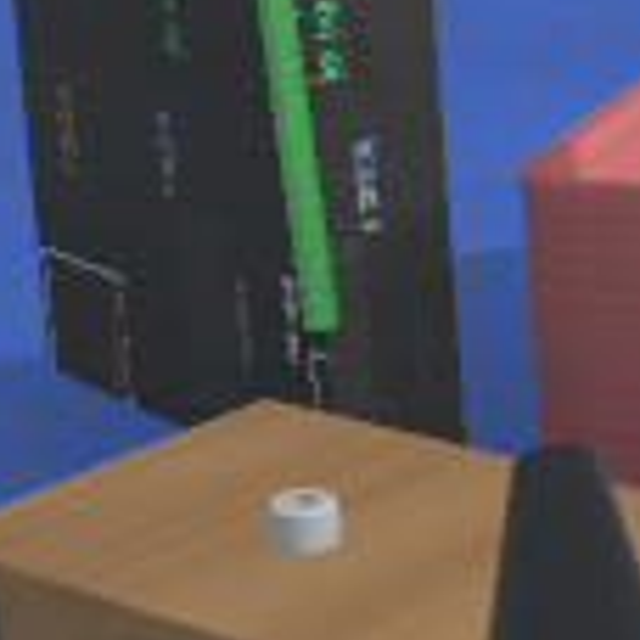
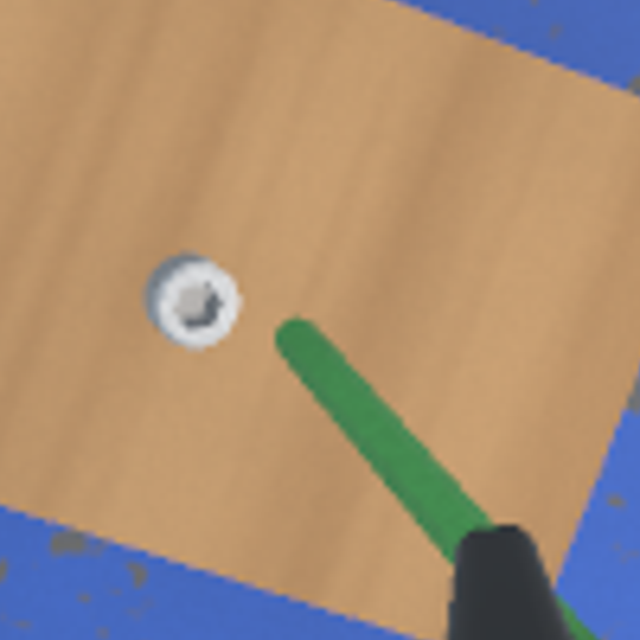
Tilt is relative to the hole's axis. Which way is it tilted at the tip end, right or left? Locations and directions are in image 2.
right
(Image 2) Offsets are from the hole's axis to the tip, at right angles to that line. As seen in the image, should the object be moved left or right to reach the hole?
Left
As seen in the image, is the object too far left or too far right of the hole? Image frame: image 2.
Too far right
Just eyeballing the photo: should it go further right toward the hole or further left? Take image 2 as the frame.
It should go further left.
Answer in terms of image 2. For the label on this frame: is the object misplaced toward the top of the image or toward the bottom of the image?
Top
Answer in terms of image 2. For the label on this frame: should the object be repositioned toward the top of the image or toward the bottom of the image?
Bottom
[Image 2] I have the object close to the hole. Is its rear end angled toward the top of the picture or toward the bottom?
Bottom
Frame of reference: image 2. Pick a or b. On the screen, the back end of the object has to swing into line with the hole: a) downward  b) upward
b
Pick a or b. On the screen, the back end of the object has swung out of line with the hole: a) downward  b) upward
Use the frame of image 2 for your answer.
a
